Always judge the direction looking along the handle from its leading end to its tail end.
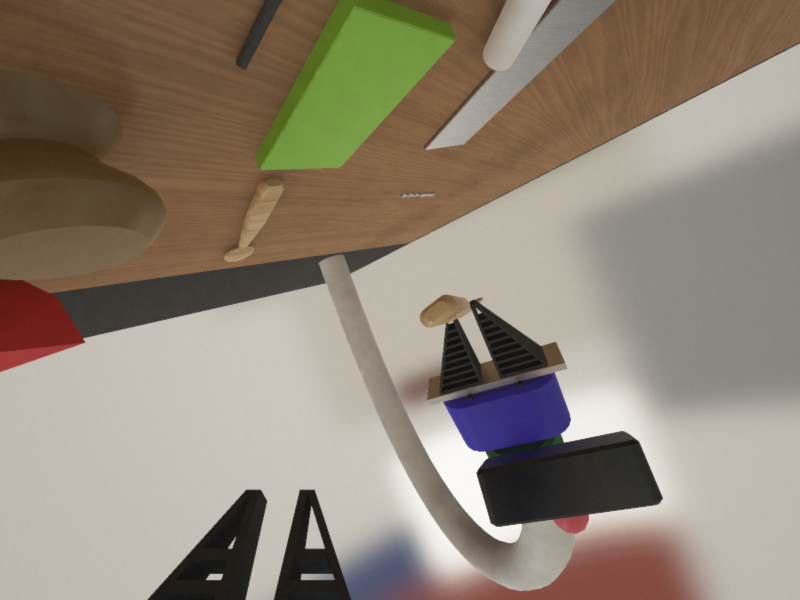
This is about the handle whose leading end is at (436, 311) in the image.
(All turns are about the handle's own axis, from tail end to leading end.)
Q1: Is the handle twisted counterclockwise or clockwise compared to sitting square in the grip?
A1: Counterclockwise
